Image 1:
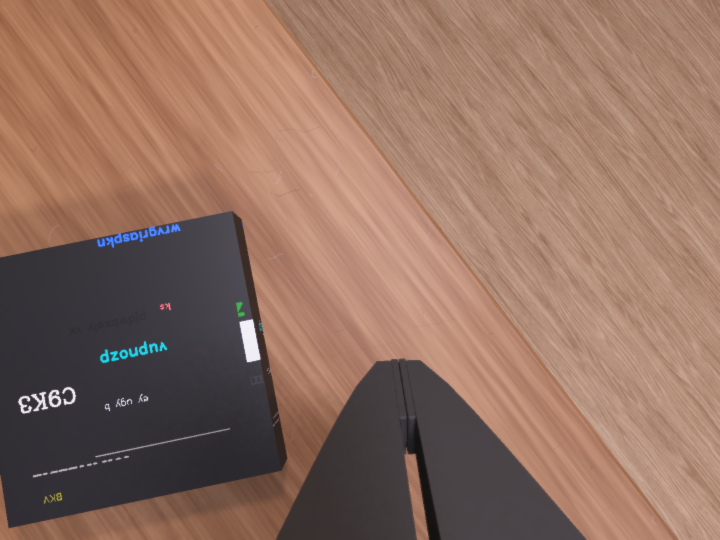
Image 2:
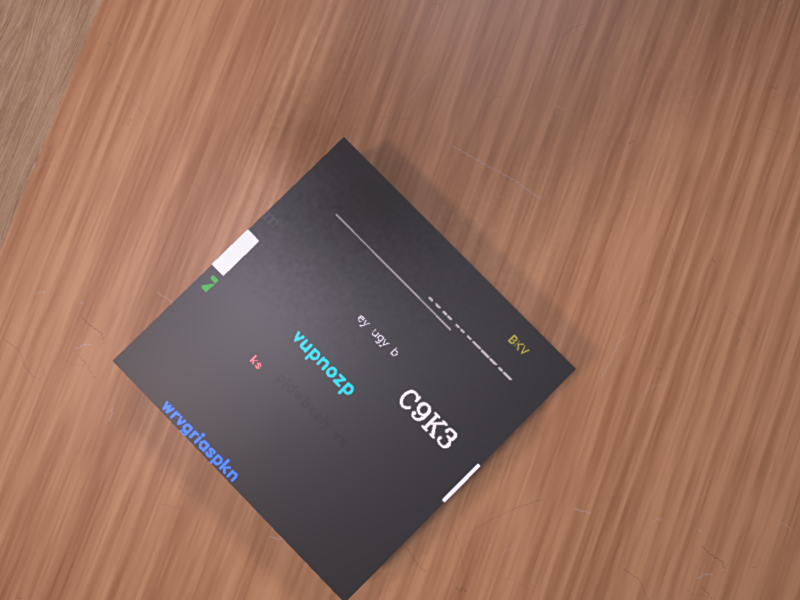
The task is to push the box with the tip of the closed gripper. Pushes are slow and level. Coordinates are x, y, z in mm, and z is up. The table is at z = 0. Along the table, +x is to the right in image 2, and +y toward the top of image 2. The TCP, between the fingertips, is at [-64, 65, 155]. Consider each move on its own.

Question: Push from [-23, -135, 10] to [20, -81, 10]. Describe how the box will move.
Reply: It slides, and turns counterclockwise by about 15° (seen from above).

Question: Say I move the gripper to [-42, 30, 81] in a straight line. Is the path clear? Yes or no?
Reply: Yes

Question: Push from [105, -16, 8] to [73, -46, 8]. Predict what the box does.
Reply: It slides, and turns clockwise by about 15° (seen from above).

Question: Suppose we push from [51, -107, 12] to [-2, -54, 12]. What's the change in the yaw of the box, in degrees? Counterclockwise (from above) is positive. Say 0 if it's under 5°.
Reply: -13

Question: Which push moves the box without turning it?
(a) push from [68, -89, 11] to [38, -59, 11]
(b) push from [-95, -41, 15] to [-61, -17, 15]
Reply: (a)

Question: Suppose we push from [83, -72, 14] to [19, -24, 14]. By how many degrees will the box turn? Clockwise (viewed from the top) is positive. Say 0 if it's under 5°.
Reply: -13

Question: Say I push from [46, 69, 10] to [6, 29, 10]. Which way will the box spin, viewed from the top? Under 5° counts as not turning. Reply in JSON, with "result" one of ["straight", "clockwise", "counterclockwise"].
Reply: {"result": "counterclockwise"}

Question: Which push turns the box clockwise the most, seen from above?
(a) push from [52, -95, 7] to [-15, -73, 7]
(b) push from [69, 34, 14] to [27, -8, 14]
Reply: (a)

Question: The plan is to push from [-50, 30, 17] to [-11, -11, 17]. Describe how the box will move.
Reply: It slides along with almost no turn.

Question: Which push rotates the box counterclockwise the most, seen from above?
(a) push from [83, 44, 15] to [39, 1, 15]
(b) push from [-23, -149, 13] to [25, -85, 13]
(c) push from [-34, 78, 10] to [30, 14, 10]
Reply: (b)
